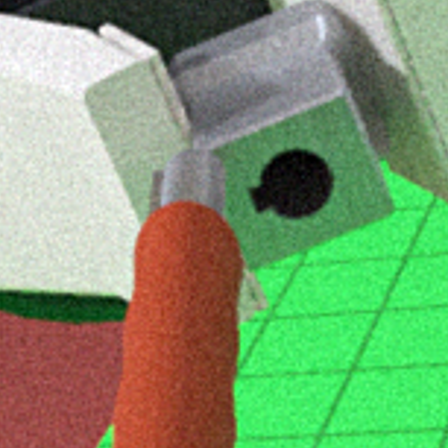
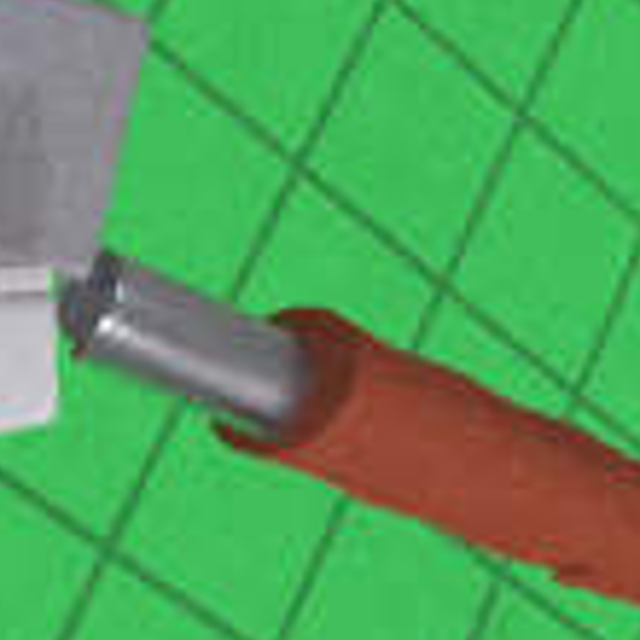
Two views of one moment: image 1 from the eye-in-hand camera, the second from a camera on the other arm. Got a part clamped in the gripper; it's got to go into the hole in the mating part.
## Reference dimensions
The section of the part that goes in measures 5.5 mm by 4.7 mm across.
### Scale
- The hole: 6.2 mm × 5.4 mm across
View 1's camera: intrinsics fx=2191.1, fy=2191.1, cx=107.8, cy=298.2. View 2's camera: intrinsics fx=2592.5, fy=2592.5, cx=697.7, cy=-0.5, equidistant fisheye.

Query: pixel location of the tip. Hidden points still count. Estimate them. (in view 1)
[195, 175]
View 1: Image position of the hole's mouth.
[296, 184]
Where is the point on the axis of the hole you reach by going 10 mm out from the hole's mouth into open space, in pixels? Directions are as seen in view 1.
[307, 229]
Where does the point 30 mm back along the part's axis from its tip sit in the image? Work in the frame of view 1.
[176, 403]
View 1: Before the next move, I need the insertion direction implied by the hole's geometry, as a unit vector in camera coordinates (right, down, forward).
[0.00, -0.38, 0.93]
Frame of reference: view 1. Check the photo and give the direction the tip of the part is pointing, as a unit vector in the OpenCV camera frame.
[0.07, -0.54, 0.84]
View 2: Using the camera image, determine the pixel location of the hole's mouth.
[71, 145]
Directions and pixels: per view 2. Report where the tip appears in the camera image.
[86, 292]
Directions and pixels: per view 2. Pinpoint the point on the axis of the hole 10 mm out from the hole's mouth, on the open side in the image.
[242, 194]
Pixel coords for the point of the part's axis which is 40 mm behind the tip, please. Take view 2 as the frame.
[613, 523]
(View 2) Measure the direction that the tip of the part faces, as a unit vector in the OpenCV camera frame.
[-0.59, -0.40, -0.70]
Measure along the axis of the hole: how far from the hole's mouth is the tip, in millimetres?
0.5 mm
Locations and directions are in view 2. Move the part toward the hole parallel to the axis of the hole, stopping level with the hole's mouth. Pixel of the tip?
[77, 290]
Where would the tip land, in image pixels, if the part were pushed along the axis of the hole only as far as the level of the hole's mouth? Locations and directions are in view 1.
[194, 172]
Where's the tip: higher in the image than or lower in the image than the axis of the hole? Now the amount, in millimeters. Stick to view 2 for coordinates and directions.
lower, 6.5 mm
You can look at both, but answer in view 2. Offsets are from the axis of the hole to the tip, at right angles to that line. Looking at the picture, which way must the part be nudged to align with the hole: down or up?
Up
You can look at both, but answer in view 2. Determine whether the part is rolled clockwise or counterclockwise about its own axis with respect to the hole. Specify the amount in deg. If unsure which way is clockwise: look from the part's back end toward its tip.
clockwise, 19°
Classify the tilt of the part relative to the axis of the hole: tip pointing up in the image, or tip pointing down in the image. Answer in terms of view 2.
up
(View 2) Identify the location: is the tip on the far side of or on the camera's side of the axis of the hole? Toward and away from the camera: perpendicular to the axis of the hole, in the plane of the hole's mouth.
camera's side
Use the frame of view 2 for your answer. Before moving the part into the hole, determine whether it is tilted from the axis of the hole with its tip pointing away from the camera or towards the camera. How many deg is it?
towards, 7°
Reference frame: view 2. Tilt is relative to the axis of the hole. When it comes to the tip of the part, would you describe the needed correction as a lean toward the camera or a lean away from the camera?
Away
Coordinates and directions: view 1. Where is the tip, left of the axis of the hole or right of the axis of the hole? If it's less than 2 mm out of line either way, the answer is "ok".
left
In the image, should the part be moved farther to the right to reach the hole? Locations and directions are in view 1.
Yes
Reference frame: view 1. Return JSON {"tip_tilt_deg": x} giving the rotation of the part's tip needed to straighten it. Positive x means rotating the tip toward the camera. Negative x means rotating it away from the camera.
{"tip_tilt_deg": -9}
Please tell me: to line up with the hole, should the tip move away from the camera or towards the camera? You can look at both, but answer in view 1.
away
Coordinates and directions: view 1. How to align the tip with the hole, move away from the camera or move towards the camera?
away
